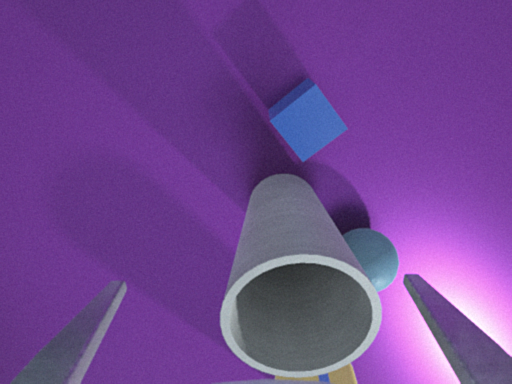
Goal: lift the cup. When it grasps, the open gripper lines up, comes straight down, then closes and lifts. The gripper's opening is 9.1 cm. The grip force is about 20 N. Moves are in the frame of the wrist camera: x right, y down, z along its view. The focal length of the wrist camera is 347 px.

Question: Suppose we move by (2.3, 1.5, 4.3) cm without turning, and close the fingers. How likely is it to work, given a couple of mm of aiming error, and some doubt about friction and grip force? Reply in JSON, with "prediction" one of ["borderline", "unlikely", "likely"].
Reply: {"prediction": "likely"}

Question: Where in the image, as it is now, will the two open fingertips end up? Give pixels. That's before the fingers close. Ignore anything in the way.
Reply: (211, 293) and (413, 288)

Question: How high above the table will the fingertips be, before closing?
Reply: 8.3 cm
